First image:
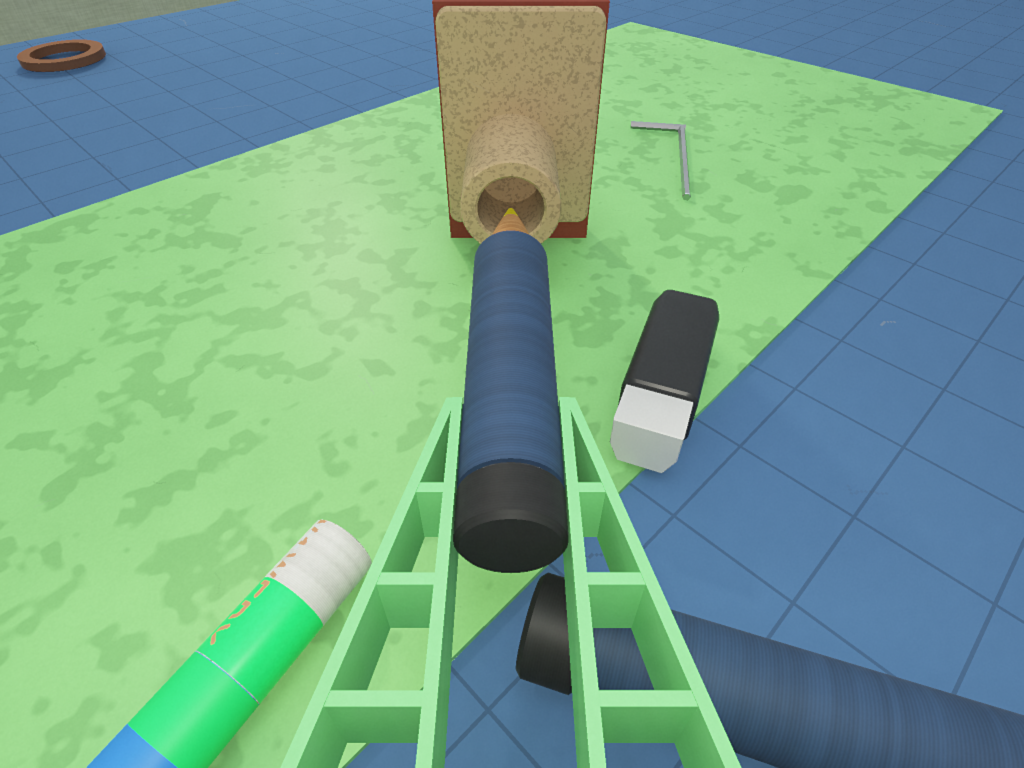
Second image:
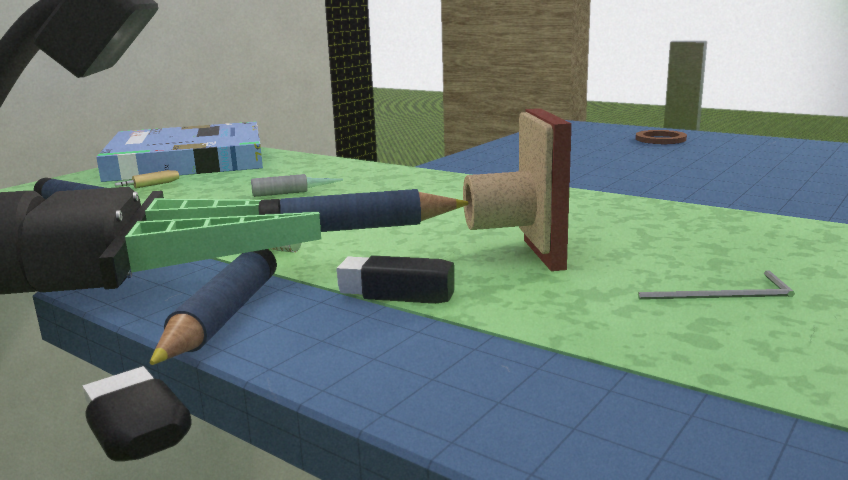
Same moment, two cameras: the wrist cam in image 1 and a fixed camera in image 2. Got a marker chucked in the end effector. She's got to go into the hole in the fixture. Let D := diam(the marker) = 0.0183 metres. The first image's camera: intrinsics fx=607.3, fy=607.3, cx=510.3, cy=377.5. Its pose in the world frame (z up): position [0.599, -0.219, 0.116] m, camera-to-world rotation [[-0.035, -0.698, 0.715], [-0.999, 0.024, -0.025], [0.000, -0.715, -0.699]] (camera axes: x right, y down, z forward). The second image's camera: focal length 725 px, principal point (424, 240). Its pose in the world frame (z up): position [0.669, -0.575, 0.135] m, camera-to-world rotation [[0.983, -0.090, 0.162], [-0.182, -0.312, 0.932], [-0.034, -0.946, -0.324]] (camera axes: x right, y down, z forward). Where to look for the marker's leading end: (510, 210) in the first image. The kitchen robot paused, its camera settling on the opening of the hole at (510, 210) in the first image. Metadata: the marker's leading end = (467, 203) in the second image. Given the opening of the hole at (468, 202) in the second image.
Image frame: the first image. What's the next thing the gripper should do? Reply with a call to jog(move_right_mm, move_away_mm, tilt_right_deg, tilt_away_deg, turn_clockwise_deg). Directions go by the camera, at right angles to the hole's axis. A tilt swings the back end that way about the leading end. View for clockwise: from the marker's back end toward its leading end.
jog(0.0, -0.1, 0, 0, 0)
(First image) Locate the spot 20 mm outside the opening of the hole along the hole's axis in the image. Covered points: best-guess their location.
(510, 249)
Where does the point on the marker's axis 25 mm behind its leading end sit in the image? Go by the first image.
(510, 260)
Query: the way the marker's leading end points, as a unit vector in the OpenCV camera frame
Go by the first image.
[0.00, -0.70, 0.72]
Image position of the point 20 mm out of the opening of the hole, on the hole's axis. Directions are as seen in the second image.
(429, 205)
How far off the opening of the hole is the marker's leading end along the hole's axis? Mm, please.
0.1 mm
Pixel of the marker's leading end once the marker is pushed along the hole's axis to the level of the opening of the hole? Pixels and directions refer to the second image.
(468, 203)
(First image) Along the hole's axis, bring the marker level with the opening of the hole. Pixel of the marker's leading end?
(510, 210)
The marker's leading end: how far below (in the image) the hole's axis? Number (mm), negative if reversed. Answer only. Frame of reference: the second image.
0.1
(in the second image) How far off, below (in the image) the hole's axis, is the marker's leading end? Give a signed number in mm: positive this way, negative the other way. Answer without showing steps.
0.1
